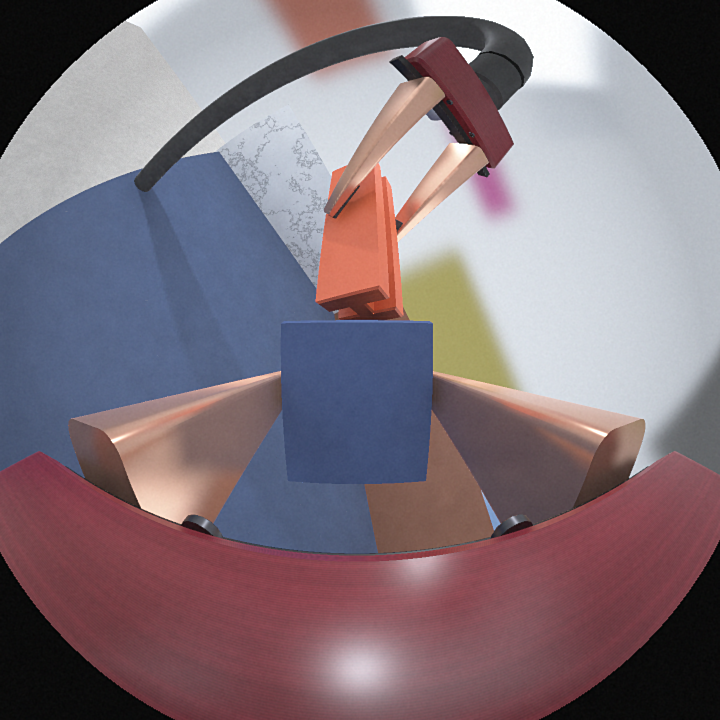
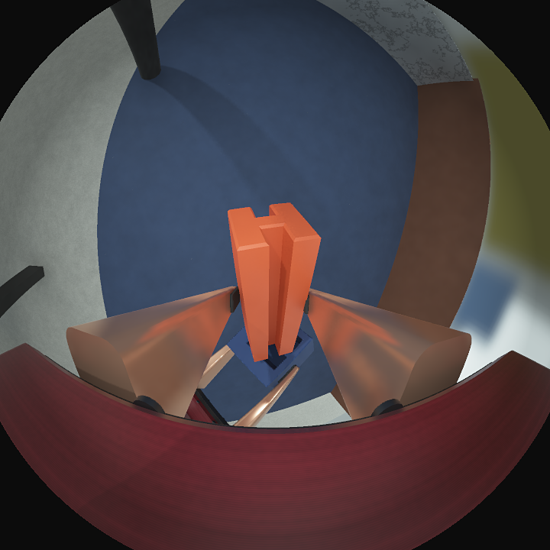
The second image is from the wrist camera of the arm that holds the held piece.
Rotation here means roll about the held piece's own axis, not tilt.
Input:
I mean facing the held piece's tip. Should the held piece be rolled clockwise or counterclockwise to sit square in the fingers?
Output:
counterclockwise
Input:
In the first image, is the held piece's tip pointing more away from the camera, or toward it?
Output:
toward
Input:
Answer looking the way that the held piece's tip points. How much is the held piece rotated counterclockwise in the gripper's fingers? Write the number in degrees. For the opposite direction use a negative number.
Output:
17
